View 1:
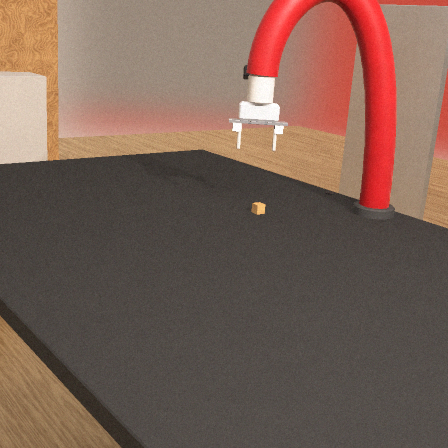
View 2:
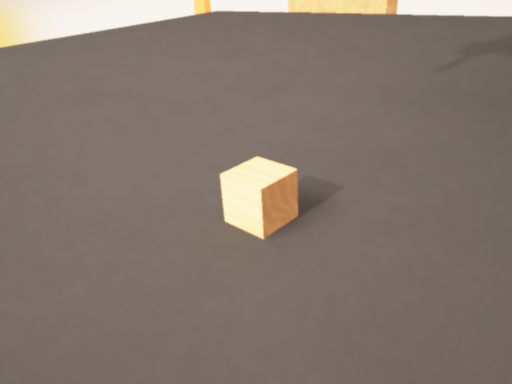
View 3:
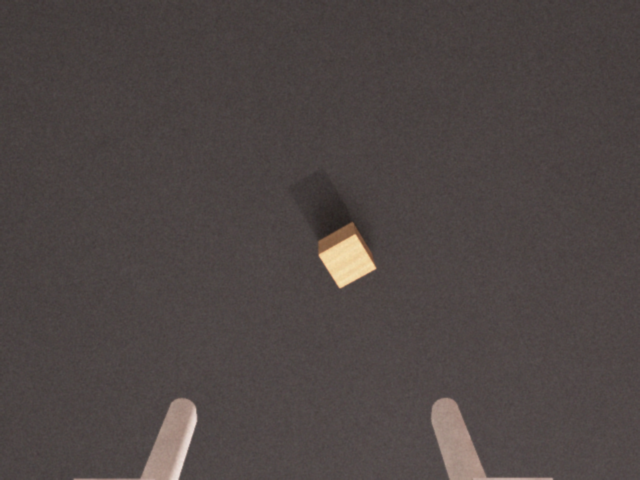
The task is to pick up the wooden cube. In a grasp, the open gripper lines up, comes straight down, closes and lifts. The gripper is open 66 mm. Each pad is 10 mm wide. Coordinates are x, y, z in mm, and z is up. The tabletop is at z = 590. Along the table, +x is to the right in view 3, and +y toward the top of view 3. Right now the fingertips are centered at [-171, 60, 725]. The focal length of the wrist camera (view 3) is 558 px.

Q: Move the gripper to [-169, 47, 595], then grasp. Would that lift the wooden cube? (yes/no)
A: no

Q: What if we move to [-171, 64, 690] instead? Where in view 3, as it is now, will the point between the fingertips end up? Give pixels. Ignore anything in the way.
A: [314, 338]

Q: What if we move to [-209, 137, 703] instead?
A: [174, 124]

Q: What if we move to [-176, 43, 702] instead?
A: [299, 413]

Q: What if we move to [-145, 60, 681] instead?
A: [385, 335]

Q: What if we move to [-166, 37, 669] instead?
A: [327, 373]

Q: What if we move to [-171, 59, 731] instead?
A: [314, 429]

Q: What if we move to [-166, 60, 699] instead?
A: [327, 362]
